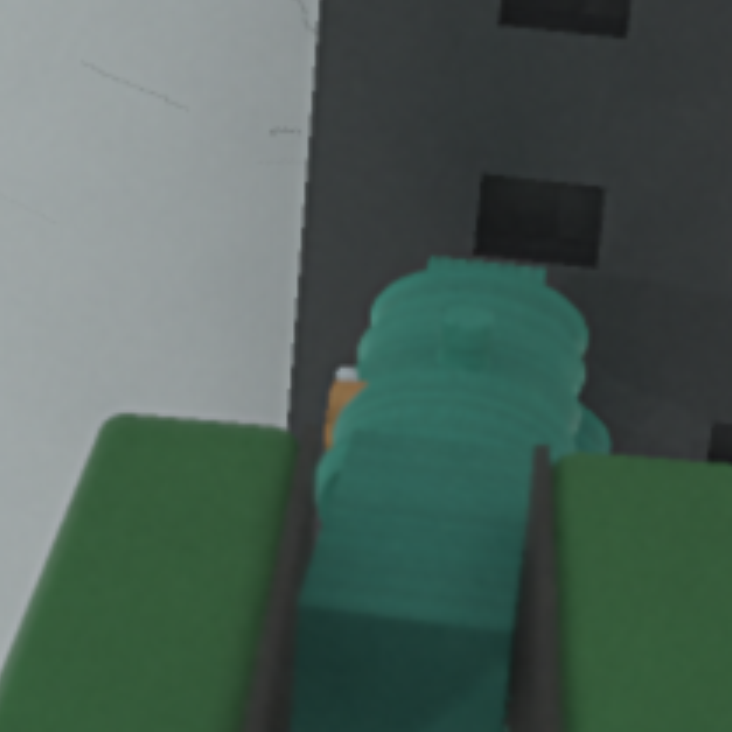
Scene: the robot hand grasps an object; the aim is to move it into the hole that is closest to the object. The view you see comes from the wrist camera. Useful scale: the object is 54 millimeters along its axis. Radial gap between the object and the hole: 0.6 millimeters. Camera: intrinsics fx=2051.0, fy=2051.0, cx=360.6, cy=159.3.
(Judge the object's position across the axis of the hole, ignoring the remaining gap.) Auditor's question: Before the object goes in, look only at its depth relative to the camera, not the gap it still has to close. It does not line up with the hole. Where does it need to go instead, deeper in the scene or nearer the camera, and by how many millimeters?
Nearer the camera, 2.8 mm
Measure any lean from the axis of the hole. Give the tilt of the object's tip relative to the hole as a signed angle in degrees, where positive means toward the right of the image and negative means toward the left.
+2°
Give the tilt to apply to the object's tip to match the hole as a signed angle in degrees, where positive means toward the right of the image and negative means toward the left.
-2°
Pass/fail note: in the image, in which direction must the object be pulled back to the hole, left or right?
Right
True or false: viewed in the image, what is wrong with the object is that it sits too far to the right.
False
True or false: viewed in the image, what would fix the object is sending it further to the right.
True
